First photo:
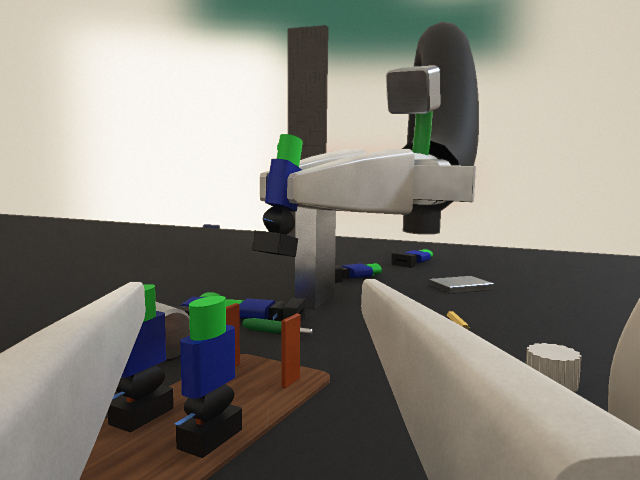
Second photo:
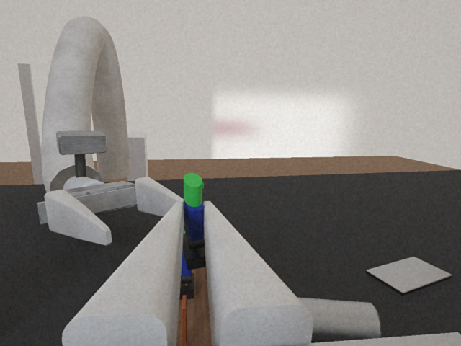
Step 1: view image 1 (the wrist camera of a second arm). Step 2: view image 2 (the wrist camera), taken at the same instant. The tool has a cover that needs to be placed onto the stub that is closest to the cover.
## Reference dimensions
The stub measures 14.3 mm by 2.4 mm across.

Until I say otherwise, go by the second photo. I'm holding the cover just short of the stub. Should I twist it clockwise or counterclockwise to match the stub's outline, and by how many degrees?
Clockwise, 11 degrees.

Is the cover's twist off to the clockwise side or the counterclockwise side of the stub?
counterclockwise

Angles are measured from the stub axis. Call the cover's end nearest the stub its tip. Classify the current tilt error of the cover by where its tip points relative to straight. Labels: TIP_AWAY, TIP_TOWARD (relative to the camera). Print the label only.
TIP_AWAY

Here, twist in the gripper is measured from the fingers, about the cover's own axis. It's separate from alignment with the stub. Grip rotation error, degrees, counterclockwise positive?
+11°

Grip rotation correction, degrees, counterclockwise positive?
-11°

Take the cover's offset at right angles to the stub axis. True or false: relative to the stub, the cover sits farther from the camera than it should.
True

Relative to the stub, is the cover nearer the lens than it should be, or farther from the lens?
Farther

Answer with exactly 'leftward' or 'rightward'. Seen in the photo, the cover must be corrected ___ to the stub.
leftward

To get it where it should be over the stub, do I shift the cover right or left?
left
